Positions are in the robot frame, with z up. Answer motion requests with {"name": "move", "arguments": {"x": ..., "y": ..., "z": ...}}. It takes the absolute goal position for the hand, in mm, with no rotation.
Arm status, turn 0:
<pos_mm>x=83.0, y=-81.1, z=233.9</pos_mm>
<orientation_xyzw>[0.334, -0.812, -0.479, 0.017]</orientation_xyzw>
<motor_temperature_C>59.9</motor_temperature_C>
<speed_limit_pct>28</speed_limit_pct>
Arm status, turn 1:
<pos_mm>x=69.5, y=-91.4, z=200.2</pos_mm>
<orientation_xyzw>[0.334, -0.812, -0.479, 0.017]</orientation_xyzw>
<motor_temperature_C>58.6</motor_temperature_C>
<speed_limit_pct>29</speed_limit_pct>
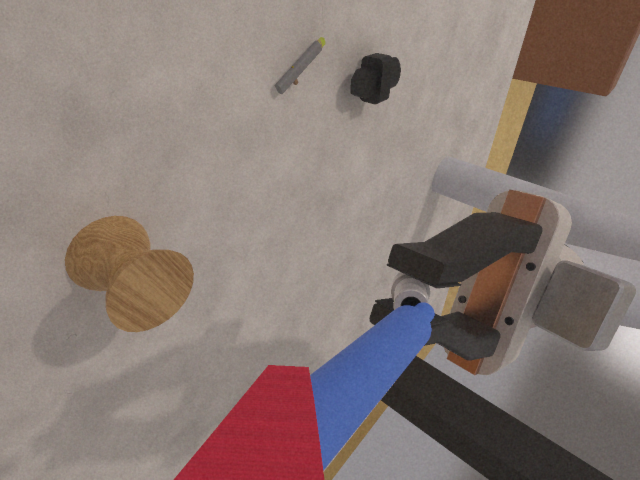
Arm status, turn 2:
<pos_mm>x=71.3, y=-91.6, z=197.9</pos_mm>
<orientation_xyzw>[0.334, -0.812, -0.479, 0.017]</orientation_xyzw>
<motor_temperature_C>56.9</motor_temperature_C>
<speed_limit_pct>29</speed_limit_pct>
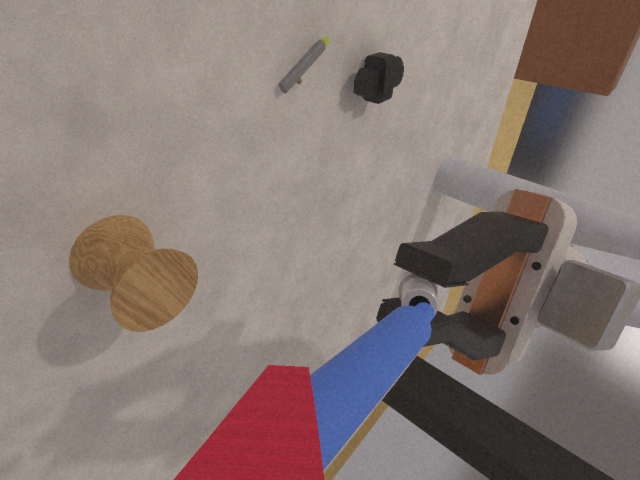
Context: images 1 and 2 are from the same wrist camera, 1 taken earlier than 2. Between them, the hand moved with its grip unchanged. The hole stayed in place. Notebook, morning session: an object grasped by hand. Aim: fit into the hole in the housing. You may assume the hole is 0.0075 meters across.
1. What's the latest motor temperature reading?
56.9 C
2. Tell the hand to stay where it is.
{"name": "move", "arguments": {"x": 71.3, "y": -91.6, "z": 197.9}}
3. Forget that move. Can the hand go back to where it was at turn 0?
{"name": "move", "arguments": {"x": 83.0, "y": -81.1, "z": 233.9}}
